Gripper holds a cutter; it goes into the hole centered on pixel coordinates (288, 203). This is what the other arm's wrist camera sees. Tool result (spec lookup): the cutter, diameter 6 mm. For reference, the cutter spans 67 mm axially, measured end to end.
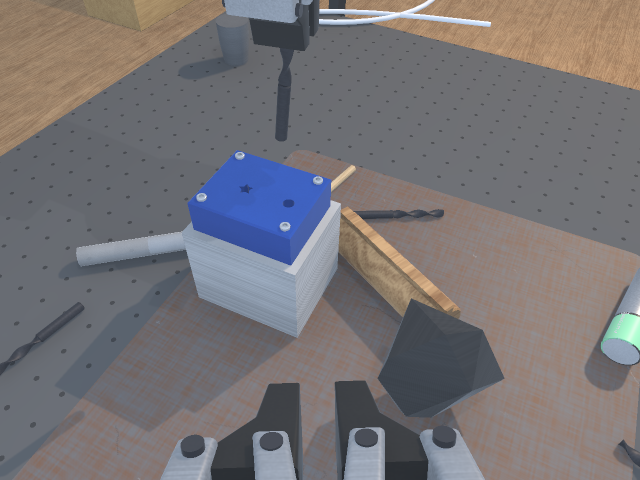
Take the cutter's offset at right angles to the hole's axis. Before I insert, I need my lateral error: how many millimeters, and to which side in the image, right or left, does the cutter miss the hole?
2 mm, left
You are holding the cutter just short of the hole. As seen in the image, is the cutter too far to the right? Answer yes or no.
No
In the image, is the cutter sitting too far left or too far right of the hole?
Left
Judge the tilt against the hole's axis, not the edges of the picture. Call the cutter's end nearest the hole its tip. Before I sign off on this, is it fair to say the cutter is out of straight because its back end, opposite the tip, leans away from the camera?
No
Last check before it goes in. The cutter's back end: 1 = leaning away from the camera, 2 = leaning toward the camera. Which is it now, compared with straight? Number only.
2
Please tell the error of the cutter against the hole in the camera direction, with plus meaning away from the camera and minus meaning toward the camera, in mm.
+11 mm
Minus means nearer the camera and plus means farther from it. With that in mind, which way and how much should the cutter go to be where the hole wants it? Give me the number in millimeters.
-11 mm
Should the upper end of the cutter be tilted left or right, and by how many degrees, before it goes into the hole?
Left, 5 degrees
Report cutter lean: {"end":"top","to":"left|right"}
{"end":"top","to":"right"}
